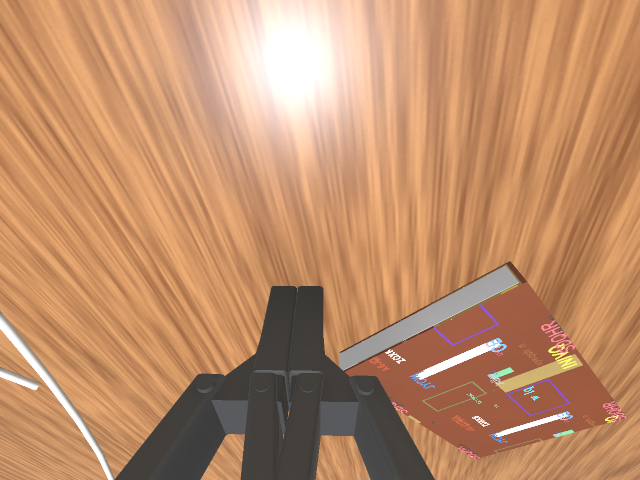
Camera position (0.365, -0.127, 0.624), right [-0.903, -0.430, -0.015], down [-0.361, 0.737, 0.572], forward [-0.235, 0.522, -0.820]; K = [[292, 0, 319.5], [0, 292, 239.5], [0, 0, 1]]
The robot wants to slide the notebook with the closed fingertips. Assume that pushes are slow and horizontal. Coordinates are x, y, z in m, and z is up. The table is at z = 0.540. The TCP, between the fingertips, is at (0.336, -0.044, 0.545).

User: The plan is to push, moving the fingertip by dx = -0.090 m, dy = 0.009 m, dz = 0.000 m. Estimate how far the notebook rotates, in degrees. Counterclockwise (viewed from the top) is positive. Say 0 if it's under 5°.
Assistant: 0

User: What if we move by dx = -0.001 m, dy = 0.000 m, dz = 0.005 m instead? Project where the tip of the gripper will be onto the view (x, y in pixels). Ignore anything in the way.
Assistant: (301, 317)

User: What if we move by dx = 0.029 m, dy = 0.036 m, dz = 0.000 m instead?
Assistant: (203, 337)
